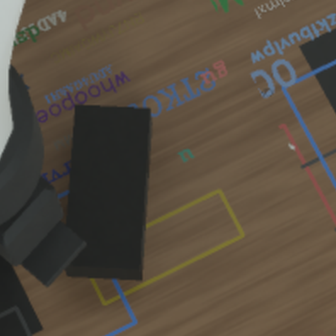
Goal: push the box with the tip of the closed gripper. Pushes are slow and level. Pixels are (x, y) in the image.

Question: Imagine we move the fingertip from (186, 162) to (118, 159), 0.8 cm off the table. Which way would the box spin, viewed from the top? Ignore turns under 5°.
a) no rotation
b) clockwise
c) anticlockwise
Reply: c
